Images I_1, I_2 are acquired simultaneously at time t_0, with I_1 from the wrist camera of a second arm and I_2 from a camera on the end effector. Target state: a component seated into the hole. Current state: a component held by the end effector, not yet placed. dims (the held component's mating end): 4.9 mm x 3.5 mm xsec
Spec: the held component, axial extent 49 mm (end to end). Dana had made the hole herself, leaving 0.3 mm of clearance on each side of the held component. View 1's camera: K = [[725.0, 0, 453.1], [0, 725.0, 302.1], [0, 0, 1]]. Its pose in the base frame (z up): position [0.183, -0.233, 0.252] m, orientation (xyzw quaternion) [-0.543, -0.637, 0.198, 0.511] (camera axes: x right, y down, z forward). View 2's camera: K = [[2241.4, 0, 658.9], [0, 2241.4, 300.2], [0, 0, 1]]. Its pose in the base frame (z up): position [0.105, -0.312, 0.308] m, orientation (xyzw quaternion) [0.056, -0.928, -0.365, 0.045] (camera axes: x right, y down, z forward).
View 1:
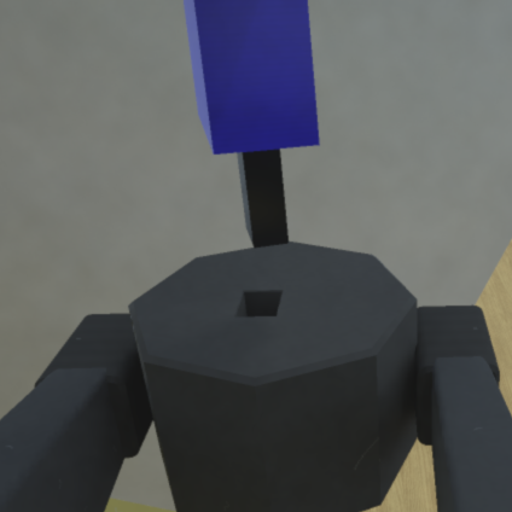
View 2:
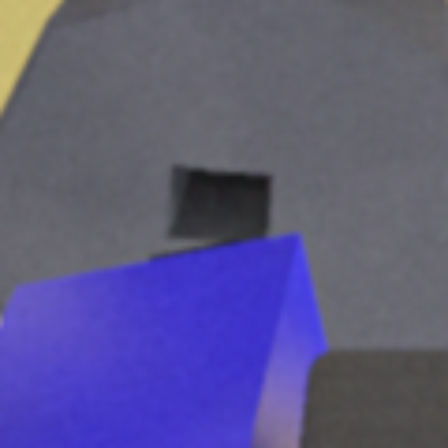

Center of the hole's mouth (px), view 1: (259, 303)
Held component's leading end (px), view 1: (267, 236)
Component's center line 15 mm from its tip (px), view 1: (251, 88)
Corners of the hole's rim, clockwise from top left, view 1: (243, 291), (282, 290), (276, 315), (235, 316)
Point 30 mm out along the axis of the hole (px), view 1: (223, 3)
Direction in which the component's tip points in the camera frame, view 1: [-0.03, 0.87, 0.49]
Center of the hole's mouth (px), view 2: (219, 206)
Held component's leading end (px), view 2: (203, 276)
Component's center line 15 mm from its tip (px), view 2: (173, 375)
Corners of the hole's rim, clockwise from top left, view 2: (171, 166), (271, 175), (266, 246), (166, 237)
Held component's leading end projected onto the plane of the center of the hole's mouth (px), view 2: (217, 233)
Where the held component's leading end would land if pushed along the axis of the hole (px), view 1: (274, 302)

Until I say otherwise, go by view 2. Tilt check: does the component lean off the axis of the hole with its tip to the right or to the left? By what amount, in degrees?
0°

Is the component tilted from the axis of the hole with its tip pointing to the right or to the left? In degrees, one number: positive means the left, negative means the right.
0

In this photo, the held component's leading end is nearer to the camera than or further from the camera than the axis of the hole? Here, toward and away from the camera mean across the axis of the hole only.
Further

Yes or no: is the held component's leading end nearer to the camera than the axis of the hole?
No

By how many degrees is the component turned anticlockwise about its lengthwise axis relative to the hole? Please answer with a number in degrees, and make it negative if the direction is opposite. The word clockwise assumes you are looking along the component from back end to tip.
17

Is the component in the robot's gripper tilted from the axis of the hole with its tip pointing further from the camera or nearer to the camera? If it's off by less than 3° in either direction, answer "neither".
neither
